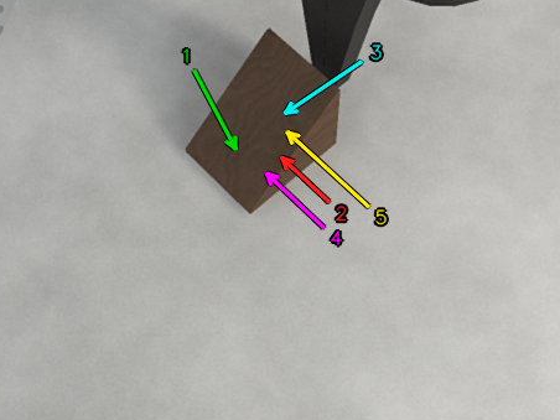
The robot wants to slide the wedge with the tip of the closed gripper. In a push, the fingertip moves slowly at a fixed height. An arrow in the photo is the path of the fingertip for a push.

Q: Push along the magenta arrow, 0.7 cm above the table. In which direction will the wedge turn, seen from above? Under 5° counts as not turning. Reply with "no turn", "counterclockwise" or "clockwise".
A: clockwise
